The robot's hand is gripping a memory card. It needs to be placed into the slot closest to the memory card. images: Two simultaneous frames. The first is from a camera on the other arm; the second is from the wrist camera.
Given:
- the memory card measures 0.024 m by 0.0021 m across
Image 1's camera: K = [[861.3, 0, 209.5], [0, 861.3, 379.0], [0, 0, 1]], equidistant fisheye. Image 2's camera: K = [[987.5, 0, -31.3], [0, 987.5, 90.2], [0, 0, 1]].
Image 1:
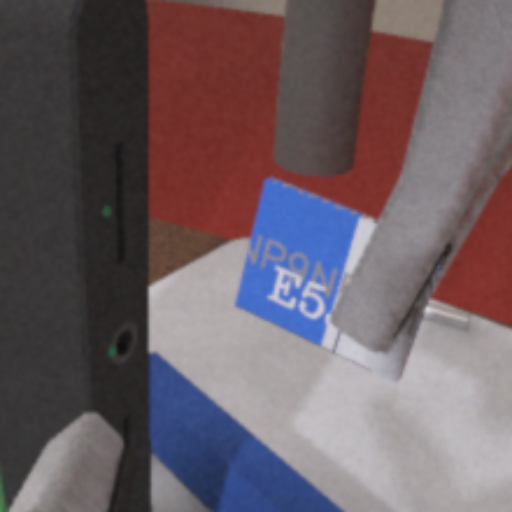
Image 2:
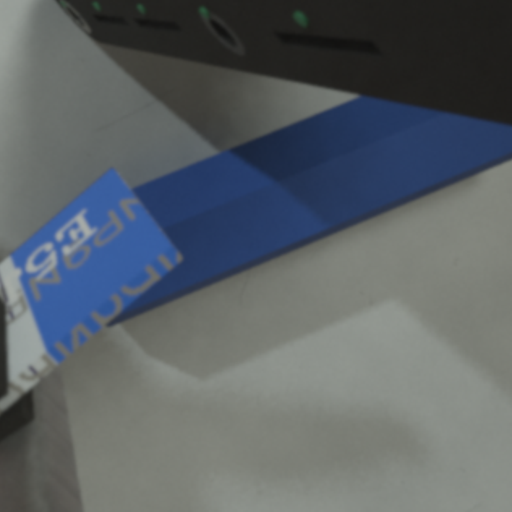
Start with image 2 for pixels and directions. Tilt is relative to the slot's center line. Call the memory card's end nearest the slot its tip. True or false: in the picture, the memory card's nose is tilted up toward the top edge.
False
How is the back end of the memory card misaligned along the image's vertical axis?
Tilted up
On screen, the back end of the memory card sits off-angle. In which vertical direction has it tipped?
Up
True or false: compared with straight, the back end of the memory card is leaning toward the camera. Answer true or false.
false
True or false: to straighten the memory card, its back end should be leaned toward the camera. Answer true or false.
true
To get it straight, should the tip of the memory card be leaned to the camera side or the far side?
Lean it 7° to the far side.
